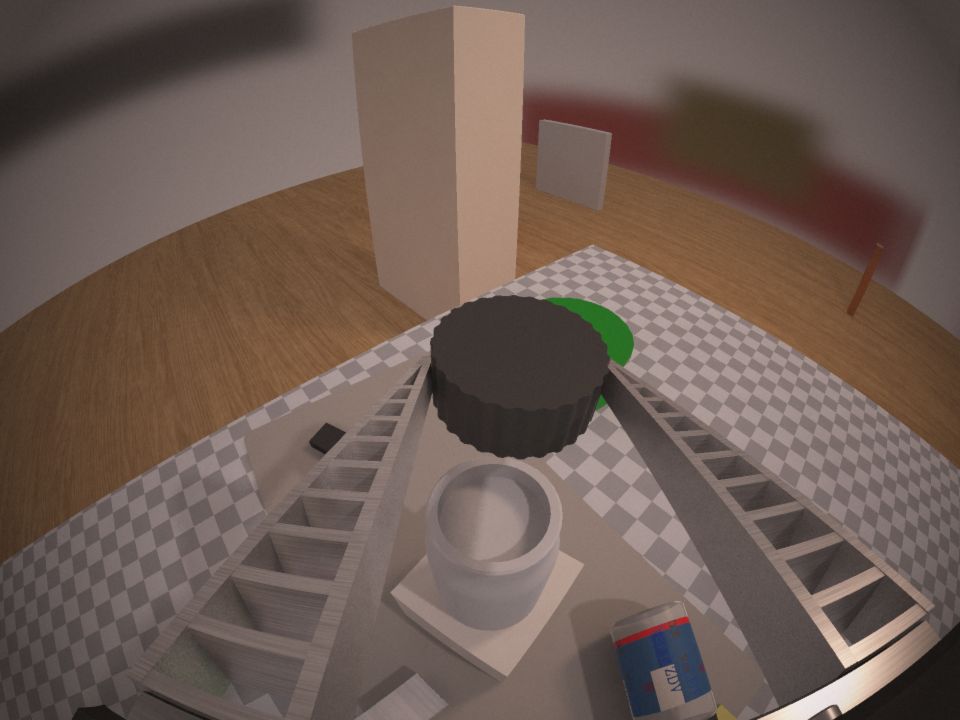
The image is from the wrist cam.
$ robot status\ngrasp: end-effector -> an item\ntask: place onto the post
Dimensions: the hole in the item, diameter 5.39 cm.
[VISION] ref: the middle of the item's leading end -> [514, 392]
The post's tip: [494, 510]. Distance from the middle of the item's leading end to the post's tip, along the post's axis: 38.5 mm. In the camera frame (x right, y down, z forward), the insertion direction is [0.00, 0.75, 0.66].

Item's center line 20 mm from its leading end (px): [520, 348]
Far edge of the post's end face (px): [499, 457]
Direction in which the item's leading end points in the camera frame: [-0.05, 0.76, 0.65]
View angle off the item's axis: 45°
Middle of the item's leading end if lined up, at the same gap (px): [497, 452]
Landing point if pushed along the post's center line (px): [508, 456]
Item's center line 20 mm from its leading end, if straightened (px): [517, 348]

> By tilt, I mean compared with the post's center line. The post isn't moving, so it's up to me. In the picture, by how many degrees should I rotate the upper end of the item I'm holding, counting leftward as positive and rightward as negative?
3°

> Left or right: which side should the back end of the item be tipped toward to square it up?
Left

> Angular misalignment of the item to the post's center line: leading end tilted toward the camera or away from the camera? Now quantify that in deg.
Toward, 1°

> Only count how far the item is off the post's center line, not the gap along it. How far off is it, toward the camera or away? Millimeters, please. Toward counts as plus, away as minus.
-26.2 mm
